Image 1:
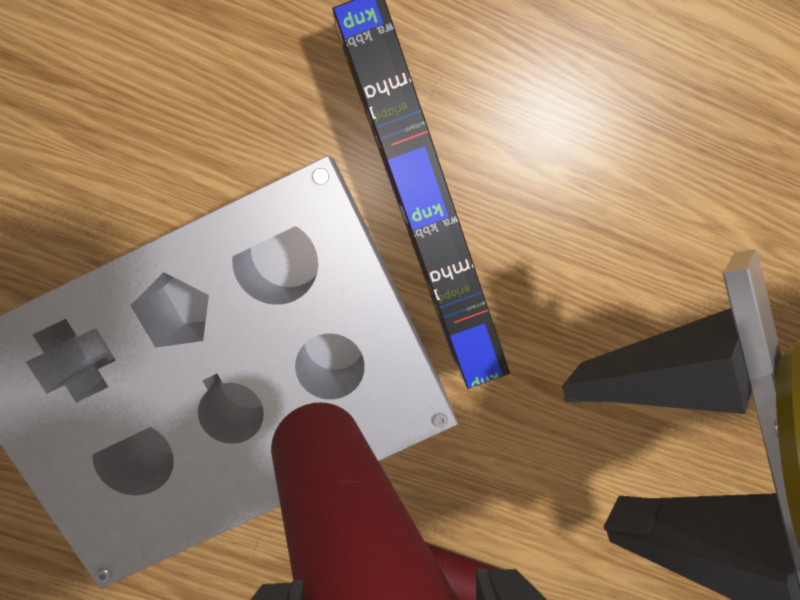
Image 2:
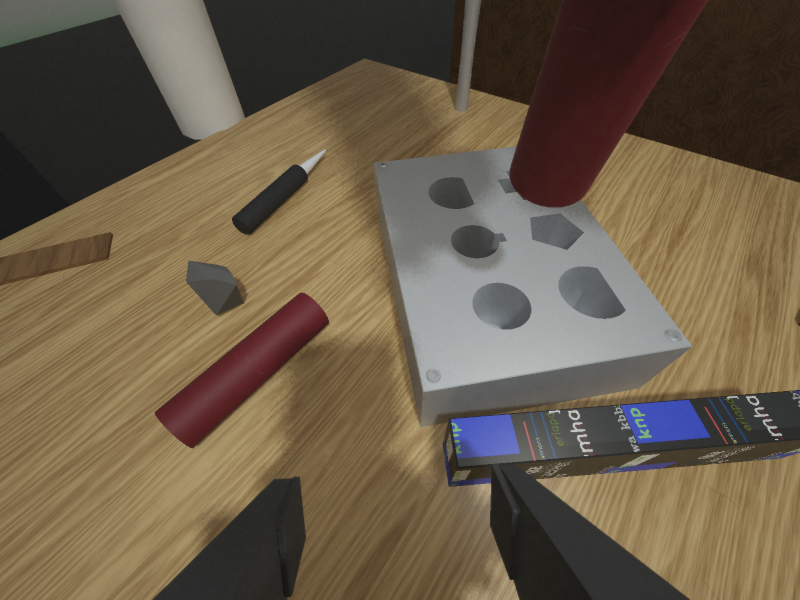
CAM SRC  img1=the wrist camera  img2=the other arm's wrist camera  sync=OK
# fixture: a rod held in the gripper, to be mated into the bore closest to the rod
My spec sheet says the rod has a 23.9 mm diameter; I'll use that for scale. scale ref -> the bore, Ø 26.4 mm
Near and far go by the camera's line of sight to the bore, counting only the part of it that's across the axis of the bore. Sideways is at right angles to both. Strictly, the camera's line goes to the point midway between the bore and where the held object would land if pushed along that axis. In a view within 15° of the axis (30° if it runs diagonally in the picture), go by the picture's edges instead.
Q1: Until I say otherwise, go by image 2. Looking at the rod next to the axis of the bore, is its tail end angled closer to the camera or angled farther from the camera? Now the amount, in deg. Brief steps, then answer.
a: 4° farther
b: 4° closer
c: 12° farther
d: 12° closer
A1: If it were straight, the rod would be seen about 58° from end-on
It's seen about 46° from end-on
Its tail end leans 58 - 46 = 12° closer to the camera, so its tip points farther from the camera
=> d
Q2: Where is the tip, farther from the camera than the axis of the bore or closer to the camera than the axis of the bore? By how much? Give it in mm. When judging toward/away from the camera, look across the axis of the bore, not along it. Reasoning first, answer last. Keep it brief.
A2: Image 2: tip at [549, 175], bore at [501, 305]
Image 1: tip at [316, 445], bore at [330, 366]
Let g be the gap along the axis, d the offset away from image 2's camera, and s the offset to the right in image 2
s ≈ 0.8 mm
In image 2 it looks 41.6 mm out along the axis: 0.62 g + 0.78 d = 41.6
In image 1 it looks 0.3 mm across the axis (right is positive): -1.0 d - 0.04 s = 0.3
Solving: g = 67.5 mm, d = -0.3 mm
=> 0.3 mm closer
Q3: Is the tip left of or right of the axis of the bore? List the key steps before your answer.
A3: Tip at [549, 175], bore at [501, 305]
Gap along the axis ≈ 67.1 mm
Pushed straight in, it lands at [503, 306]
Its miss has a component of 1.9 px right
Scale that way ≈ 2.29 px/mm
Offset = 1.9 / 2.29 = 0.8 mm
=> right
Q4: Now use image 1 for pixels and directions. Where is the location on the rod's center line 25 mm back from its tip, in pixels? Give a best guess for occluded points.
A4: [333, 490]
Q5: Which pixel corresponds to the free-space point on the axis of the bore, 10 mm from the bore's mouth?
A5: [328, 375]
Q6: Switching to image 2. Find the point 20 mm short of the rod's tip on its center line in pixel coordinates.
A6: [575, 118]
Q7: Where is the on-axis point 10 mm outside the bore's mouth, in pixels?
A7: [506, 291]
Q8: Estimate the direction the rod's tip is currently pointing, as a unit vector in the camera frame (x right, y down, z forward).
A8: [0.05, 0.40, 0.91]
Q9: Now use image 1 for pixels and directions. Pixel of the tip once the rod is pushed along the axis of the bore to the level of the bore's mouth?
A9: [331, 364]
